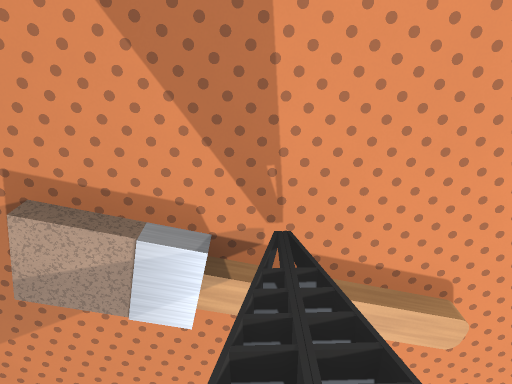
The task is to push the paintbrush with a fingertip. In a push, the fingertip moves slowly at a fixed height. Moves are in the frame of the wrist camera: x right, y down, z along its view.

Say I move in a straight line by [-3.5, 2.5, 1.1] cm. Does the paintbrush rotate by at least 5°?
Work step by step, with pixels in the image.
The push goes from [282, 239] to [195, 295].
In the image, it goes mostly left.
The center of mass is at [216, 284].
The push's line passes through the center of mass.
Pushing left, through the center of mass, slides it with almost no turn.
Answer: No

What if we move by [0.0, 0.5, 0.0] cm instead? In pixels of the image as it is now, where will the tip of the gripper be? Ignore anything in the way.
[282, 252]

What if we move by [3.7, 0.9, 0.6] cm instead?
[373, 258]

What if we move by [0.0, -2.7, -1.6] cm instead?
[286, 166]
